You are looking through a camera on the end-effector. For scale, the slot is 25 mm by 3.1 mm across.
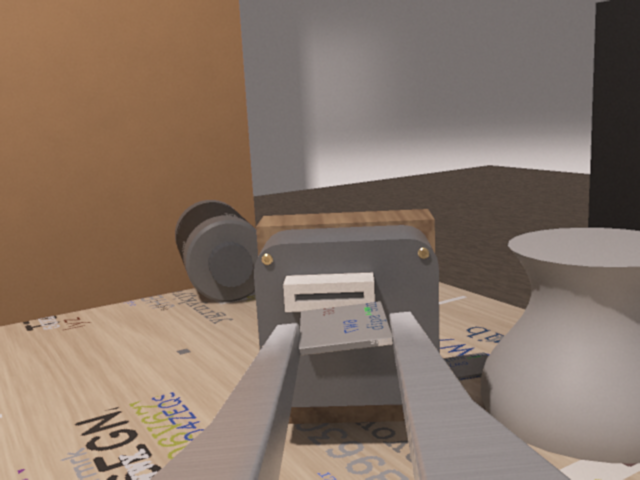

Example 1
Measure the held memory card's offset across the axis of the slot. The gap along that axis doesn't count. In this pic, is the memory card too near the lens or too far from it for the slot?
Too near
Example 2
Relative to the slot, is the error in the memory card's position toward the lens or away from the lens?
Toward the lens
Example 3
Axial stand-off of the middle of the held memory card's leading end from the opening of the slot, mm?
35.9 mm
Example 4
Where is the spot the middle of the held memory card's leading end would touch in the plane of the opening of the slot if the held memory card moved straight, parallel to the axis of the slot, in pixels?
[342, 277]
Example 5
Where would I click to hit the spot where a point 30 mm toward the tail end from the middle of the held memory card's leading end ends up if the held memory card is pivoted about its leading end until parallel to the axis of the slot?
[339, 346]
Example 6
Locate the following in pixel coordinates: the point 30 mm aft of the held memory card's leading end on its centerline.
[345, 343]
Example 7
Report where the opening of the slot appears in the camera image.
[329, 296]
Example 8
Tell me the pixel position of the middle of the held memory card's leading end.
[341, 309]
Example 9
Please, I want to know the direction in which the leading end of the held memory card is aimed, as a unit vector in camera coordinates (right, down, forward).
[-0.01, -0.19, 0.98]
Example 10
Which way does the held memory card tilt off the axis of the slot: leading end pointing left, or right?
left
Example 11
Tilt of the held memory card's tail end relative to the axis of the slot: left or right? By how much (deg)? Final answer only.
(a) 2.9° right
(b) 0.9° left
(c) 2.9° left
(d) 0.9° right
a
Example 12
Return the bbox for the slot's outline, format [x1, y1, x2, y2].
[294, 291, 364, 302]
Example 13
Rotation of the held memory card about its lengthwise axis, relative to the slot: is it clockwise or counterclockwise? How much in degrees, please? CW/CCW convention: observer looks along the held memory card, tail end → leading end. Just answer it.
counterclockwise, 4.1°
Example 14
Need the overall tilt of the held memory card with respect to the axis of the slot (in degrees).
3.3°
